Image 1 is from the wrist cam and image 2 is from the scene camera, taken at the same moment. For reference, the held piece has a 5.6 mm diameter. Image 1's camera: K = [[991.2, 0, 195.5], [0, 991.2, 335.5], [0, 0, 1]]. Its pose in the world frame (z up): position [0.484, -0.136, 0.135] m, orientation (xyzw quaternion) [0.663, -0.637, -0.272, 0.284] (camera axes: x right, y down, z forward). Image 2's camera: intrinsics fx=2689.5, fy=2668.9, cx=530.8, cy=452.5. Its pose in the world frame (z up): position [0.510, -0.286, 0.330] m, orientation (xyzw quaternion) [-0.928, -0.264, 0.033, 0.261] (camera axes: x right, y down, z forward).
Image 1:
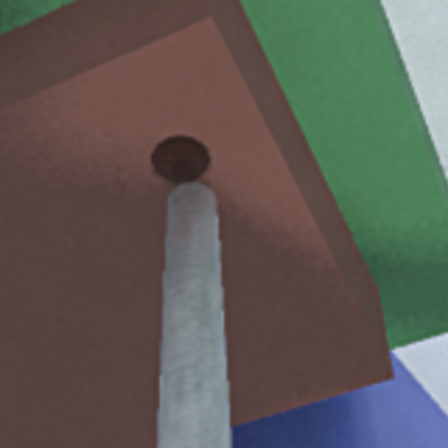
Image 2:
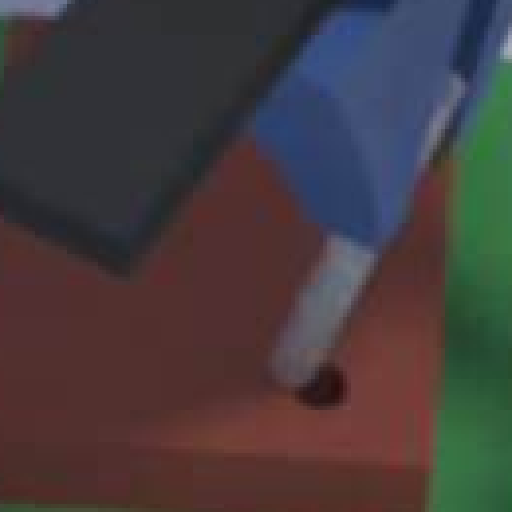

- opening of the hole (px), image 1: (180, 161)
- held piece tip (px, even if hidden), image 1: (192, 202)
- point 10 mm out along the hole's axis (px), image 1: (179, 218)
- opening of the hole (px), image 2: (320, 385)
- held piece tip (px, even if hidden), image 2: (291, 368)
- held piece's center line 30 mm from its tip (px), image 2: (344, 262)
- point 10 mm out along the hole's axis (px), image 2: (321, 342)
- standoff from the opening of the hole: 3.0 mm
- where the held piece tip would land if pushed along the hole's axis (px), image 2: (291, 381)
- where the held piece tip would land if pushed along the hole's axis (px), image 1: (192, 186)
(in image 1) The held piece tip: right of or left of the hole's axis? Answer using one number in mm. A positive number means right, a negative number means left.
+1.4
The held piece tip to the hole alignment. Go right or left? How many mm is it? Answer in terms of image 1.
left, 1.4 mm
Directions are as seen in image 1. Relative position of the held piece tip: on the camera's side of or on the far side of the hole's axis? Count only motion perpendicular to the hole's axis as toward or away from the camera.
far side
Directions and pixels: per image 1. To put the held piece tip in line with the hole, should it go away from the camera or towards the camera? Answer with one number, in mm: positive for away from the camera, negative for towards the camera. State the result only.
-3.4
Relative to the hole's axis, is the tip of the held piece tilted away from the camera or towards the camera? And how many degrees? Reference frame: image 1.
away, 14°
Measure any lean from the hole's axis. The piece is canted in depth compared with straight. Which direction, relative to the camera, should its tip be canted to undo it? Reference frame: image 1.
Toward the camera
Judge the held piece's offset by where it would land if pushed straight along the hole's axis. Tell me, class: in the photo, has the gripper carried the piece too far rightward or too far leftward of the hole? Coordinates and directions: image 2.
It has carried it too far leftward.
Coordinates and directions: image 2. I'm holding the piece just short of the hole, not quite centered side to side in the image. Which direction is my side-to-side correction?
Rightward.
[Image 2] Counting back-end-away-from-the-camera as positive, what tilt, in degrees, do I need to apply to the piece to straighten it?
7 degrees
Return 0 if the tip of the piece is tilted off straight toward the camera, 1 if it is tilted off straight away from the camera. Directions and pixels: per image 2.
1
